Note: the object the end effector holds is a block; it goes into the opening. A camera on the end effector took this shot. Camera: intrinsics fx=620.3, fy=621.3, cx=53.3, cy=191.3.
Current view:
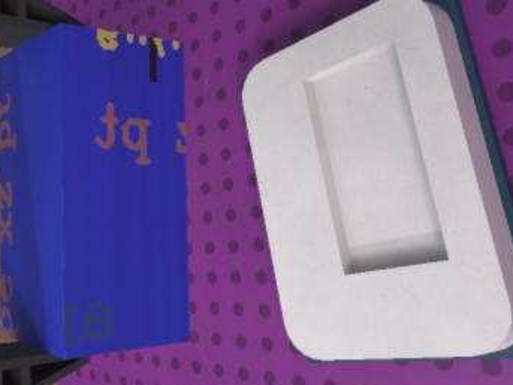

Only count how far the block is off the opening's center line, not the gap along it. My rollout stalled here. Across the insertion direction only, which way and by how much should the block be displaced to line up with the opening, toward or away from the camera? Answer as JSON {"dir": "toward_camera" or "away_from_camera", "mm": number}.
{"dir": "toward_camera", "mm": 3.2}
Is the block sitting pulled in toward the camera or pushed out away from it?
Pushed out away from the camera, 3.2 mm.
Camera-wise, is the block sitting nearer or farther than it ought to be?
farther
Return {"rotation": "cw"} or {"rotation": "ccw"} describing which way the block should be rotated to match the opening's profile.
{"rotation": "ccw"}
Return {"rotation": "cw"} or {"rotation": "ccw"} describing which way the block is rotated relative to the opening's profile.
{"rotation": "cw"}
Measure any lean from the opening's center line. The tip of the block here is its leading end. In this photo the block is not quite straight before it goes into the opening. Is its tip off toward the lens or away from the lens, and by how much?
Toward the lens, 4°
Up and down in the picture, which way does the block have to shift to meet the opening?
Up
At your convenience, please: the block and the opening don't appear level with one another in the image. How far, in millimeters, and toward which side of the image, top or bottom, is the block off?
Toward the bottom, 10.4 mm
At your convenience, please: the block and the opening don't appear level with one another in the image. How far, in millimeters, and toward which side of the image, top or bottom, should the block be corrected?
Toward the top, 10.4 mm
